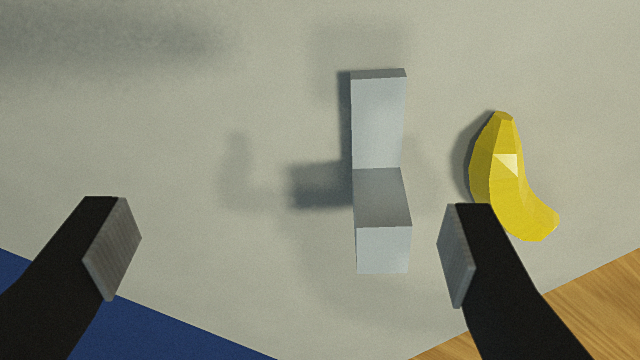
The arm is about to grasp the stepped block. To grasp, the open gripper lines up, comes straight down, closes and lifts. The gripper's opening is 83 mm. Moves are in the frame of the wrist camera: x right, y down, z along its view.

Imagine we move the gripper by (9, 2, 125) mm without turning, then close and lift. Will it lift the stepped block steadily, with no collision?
No
